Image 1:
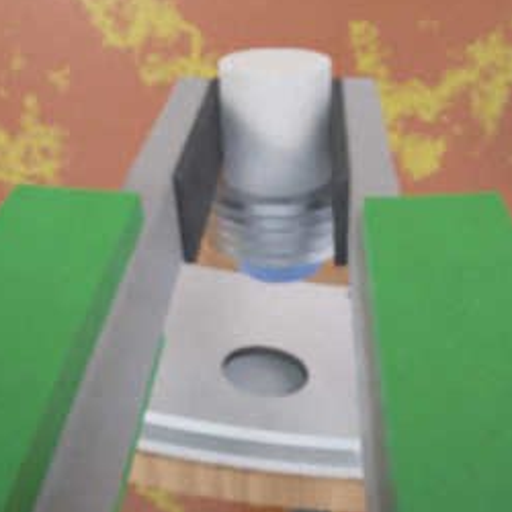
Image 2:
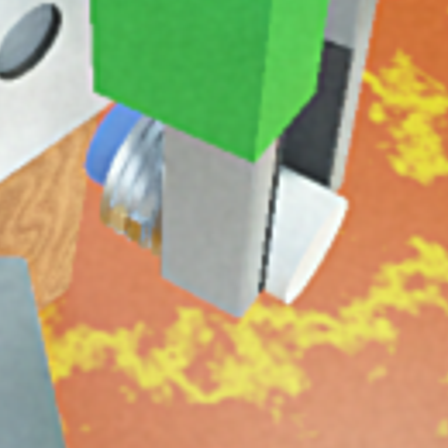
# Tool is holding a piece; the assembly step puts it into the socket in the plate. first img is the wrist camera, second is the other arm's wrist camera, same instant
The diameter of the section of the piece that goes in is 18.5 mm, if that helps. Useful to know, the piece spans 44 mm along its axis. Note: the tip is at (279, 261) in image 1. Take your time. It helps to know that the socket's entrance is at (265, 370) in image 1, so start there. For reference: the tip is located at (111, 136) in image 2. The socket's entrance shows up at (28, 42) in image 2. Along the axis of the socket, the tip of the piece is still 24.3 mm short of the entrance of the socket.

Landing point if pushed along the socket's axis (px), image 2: (27, 68)
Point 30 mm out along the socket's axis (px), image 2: (137, 129)
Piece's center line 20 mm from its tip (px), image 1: (277, 177)
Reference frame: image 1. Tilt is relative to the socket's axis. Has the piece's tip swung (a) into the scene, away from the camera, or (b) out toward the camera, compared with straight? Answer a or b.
a
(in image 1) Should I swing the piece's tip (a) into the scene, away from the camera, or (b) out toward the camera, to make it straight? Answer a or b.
b
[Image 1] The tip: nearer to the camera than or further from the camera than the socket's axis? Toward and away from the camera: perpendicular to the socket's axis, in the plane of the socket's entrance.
Further
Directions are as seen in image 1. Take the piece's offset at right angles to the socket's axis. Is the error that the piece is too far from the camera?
Yes
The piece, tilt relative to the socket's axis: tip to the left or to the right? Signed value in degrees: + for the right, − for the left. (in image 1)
+9
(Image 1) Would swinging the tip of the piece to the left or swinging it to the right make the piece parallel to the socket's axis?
Left
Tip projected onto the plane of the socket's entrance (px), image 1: (266, 350)
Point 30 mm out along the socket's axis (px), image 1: (283, 254)
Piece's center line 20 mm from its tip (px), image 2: (198, 186)
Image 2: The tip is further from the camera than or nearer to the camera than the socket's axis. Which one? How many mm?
6 mm further
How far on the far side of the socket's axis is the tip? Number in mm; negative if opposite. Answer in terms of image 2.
+6
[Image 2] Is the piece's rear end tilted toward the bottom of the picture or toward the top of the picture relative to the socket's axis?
Up
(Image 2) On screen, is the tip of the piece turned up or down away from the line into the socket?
down
